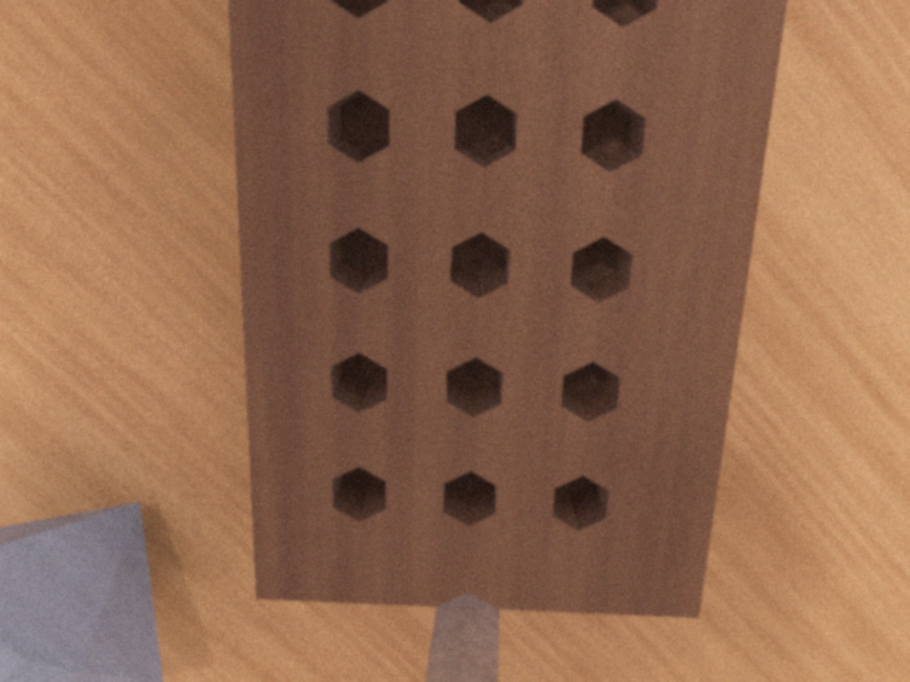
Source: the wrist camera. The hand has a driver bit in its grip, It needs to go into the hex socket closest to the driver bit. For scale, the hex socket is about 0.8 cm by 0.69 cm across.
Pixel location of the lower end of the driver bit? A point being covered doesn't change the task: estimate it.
(467, 621)
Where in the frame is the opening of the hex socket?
(469, 498)
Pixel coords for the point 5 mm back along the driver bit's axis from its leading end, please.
(464, 651)
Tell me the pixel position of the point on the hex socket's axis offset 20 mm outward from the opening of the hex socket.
(468, 591)
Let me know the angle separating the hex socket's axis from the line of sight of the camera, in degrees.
28.4 deg
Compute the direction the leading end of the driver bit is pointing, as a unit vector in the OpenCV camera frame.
[0.06, -0.28, 0.96]
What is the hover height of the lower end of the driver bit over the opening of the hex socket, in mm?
19.8 mm
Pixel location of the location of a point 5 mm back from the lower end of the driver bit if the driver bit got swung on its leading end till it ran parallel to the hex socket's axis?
(466, 652)
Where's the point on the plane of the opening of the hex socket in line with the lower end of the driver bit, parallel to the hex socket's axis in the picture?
(468, 526)
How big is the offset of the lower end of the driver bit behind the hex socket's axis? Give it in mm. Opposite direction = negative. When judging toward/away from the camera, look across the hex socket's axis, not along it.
4.0
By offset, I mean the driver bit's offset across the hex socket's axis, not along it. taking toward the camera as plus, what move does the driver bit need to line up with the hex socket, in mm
+4.0 mm
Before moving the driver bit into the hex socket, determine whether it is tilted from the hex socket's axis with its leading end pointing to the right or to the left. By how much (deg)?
Right, 2.3 deg
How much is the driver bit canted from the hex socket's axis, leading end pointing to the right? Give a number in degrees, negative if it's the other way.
2.3
